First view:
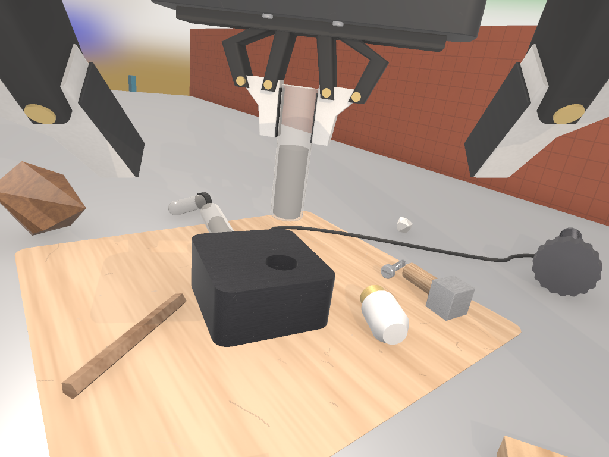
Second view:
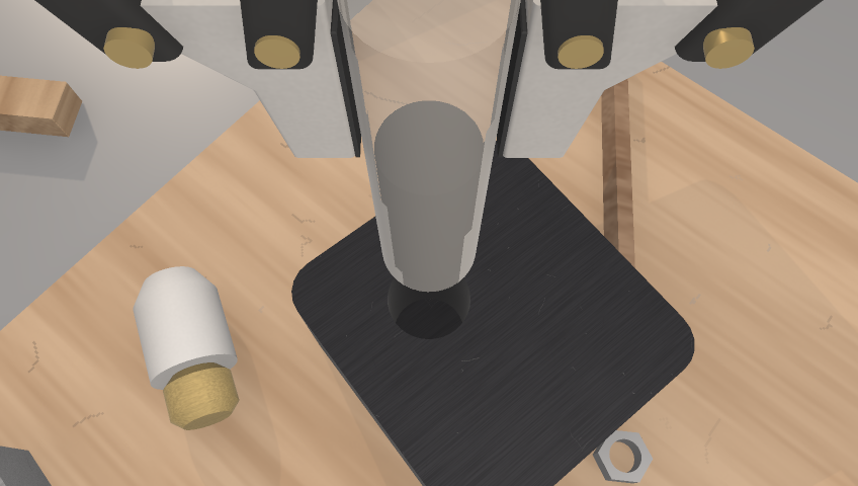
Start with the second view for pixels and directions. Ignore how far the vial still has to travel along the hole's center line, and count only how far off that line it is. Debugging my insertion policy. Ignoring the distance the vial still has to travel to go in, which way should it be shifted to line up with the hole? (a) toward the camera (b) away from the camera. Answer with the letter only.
a
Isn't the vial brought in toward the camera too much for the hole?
No
